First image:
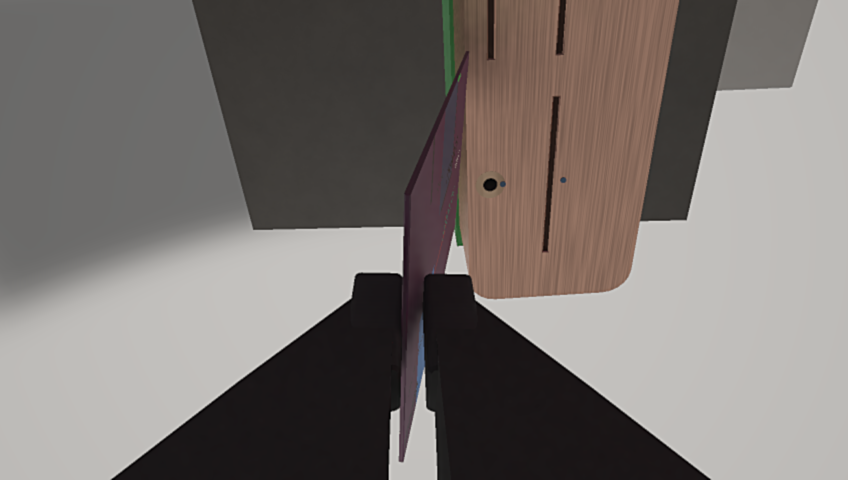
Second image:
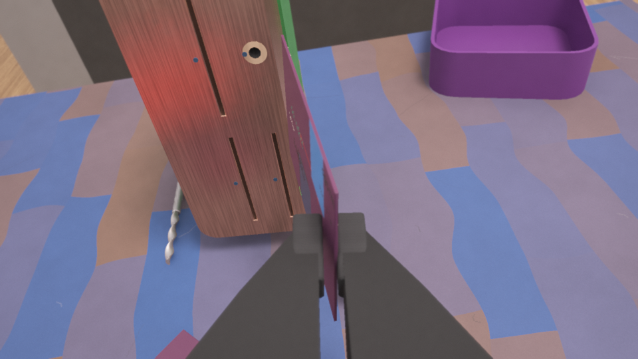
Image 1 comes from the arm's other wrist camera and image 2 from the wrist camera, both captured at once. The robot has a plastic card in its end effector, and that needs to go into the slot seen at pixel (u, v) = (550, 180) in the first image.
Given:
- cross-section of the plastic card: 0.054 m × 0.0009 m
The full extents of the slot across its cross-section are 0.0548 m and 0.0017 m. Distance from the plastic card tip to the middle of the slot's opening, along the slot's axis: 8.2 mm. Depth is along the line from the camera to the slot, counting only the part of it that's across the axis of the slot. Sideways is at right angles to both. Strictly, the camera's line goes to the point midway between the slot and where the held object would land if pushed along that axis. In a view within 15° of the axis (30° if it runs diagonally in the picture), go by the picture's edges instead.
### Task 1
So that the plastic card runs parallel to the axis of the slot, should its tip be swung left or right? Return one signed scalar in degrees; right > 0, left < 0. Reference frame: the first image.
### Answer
-10
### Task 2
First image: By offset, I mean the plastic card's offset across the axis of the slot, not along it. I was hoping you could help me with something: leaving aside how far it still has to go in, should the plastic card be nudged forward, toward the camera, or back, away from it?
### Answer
back
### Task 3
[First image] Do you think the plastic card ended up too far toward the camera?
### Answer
Yes
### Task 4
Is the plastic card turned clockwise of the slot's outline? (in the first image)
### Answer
Yes.
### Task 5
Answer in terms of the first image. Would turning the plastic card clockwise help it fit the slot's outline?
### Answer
No.
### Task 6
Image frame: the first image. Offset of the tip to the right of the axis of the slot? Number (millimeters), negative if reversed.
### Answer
-21.0
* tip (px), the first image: (460, 146)
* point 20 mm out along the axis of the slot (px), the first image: (567, 209)
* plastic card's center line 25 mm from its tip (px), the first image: (450, 182)
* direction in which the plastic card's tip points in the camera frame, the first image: [0.16, -0.51, 0.85]
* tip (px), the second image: (286, 98)
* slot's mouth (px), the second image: (205, 58)
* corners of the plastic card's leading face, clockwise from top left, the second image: (281, 38), (283, 38), (291, 148), (289, 149)
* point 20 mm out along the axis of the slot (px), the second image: (197, 85)
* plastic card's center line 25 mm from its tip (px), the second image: (297, 134)
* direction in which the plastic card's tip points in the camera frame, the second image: [-0.20, -0.65, 0.73]
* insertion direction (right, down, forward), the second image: [-0.02, -0.68, 0.74]
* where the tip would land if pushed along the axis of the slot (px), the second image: (287, 87)
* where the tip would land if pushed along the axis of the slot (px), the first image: (457, 136)
